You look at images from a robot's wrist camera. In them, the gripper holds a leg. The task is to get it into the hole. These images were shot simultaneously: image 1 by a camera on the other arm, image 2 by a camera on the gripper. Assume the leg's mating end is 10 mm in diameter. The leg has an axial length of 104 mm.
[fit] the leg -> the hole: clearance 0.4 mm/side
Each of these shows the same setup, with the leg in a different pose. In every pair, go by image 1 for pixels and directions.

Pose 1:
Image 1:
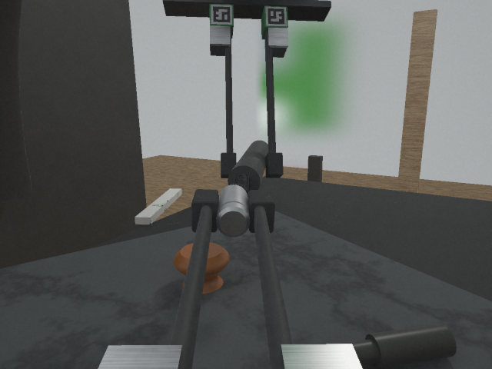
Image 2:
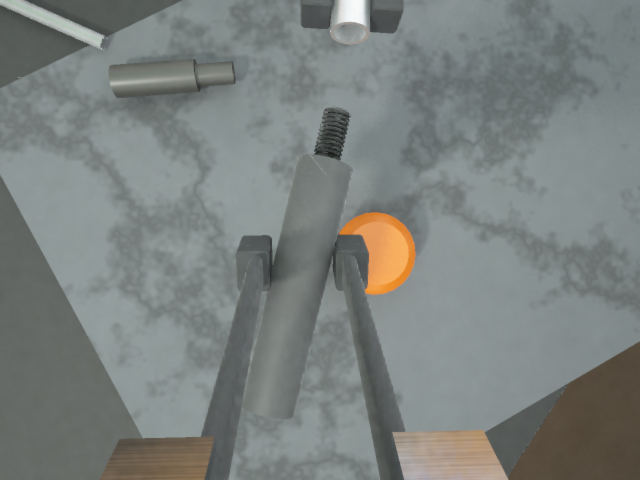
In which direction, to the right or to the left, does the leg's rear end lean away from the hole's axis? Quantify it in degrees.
10 deg right

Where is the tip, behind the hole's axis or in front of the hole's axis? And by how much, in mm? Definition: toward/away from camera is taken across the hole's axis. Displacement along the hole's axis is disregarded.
6.6 mm behind

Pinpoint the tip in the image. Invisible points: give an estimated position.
(238, 192)

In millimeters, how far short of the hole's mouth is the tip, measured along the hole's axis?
26.0 mm

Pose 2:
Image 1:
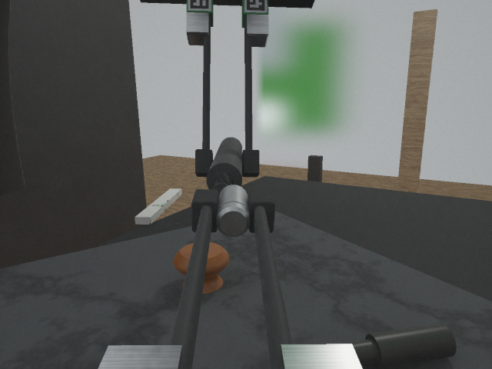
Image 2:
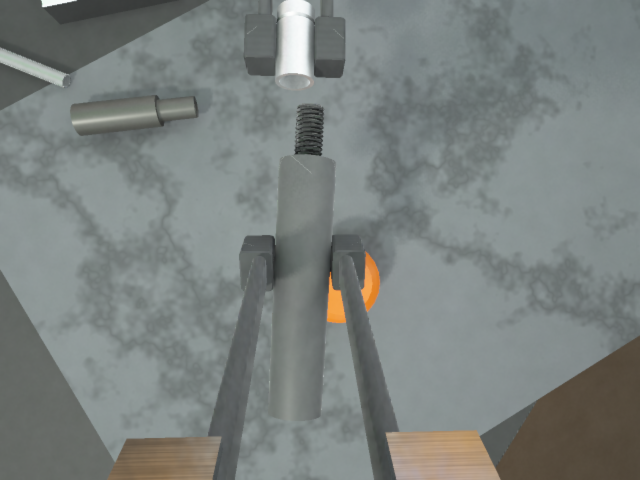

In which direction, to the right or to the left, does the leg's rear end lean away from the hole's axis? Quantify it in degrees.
2 deg right

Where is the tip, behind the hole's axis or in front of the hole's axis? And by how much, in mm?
0.7 mm behind

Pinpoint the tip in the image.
(221, 192)

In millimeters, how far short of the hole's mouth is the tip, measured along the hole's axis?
9.1 mm

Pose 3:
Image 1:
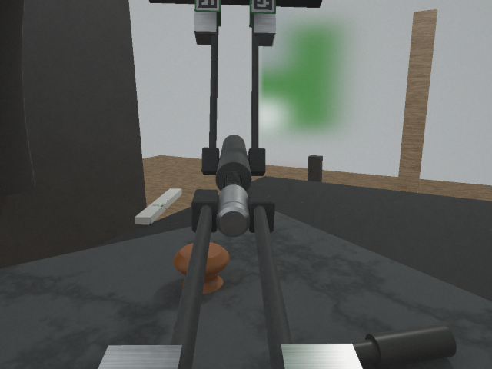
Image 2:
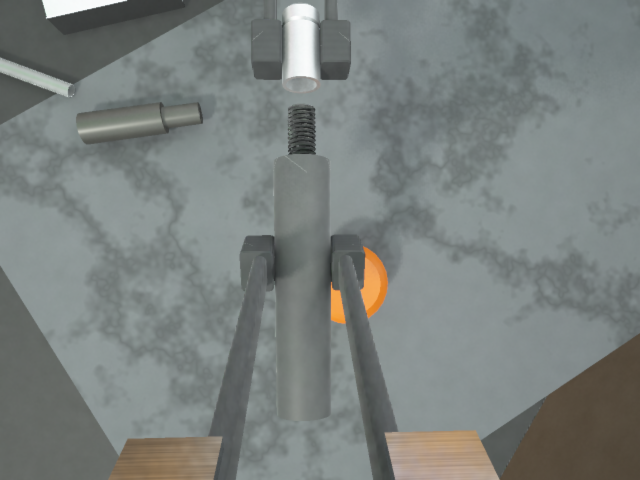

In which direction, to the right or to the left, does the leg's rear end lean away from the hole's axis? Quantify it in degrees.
0 deg

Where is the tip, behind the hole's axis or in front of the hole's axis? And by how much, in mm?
0.0 mm

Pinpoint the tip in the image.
(233, 191)

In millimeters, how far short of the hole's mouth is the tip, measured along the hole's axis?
8.8 mm

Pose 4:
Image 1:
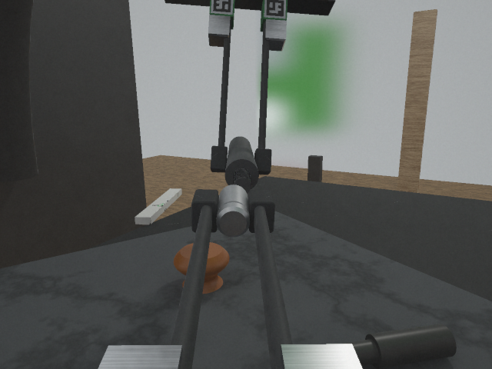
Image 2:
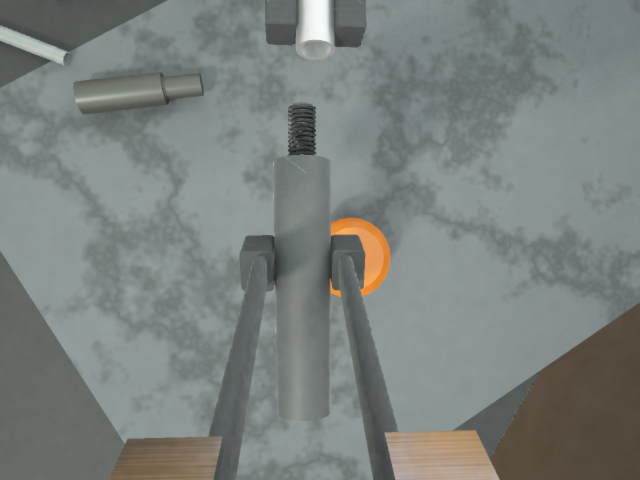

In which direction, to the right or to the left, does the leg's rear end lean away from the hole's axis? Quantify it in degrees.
0 deg

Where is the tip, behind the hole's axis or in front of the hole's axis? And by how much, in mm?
1.2 mm behind

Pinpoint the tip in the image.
(242, 186)

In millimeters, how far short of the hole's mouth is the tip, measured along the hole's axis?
20.6 mm
